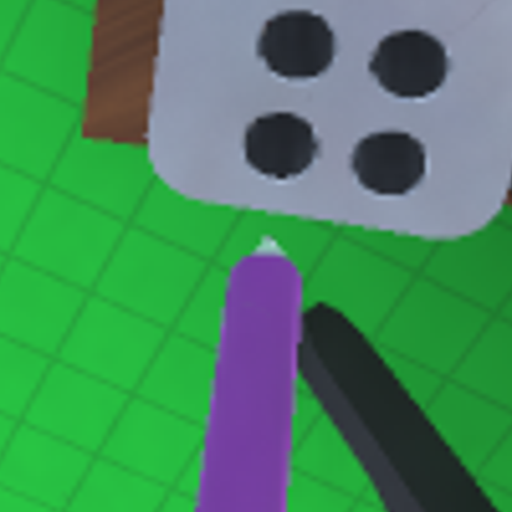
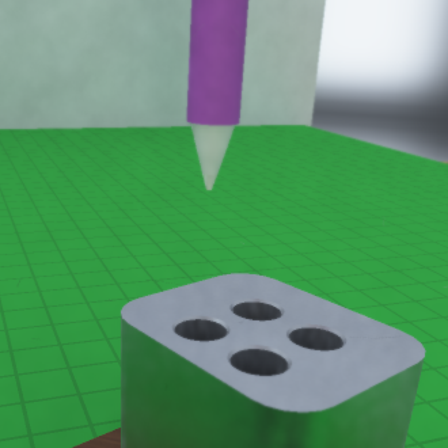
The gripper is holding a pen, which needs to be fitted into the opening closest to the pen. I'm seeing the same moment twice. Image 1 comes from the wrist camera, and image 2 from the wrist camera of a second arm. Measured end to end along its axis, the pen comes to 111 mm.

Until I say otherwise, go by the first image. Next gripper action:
It's lined up and straight, so push it straight in.

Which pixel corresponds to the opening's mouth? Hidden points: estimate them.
(280,147)

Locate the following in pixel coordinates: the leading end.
(270,238)

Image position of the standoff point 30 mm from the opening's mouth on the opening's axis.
(269,243)

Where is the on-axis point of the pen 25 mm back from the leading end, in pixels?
(259,336)

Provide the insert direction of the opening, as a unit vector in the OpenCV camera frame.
[0.03, -0.68, 0.73]

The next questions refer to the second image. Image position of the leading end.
(209,189)

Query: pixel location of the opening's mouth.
(201,327)

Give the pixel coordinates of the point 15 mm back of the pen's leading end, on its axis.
(213,106)

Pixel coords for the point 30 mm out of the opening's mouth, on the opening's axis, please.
(209,183)

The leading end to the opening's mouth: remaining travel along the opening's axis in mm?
28.9 mm

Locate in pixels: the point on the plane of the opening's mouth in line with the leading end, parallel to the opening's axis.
(201,327)

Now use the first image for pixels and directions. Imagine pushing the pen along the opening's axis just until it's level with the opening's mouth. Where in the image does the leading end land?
(280,147)
